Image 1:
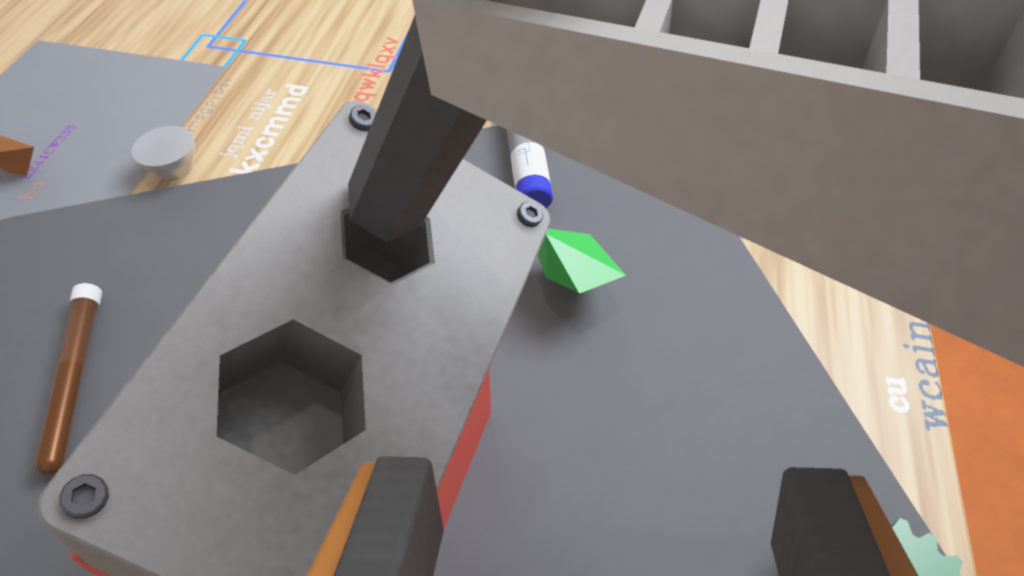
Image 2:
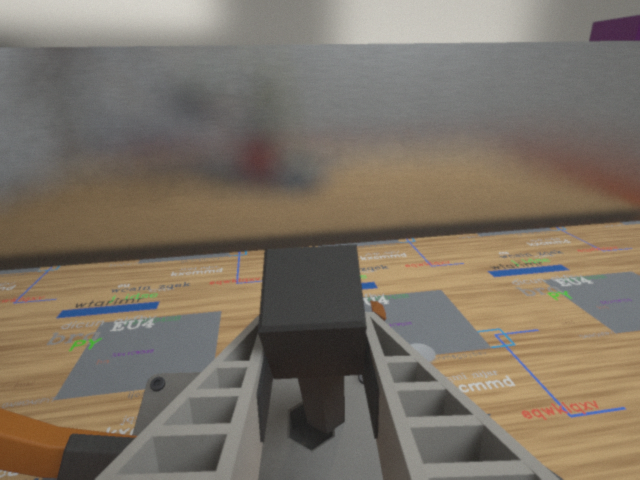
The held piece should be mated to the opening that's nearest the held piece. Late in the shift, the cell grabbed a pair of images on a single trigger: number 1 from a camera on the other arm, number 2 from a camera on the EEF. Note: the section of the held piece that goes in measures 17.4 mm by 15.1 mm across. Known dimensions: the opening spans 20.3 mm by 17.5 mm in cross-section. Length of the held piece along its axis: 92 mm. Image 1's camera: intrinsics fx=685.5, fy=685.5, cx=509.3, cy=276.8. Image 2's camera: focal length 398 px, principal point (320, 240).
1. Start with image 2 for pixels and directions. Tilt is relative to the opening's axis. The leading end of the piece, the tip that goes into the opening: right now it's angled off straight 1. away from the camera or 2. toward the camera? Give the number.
1

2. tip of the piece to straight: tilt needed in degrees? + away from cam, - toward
-2.3°

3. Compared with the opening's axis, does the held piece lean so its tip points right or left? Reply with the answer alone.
right

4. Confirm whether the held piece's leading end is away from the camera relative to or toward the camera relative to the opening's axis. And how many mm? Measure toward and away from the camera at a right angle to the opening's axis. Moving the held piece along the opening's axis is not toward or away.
away, 4.1 mm
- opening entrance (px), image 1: (388, 237)
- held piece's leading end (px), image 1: (384, 204)
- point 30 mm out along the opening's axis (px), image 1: (428, 150)
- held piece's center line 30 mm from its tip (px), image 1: (426, 121)
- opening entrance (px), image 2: (310, 423)
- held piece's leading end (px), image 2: (326, 411)
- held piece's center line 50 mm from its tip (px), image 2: (319, 358)
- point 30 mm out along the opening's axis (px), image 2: (308, 392)
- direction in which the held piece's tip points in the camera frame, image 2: [0.05, 0.66, 0.75]
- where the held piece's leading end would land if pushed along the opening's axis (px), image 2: (326, 412)
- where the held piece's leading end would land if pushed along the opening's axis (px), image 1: (384, 206)

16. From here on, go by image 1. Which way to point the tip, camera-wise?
Toward the camera.
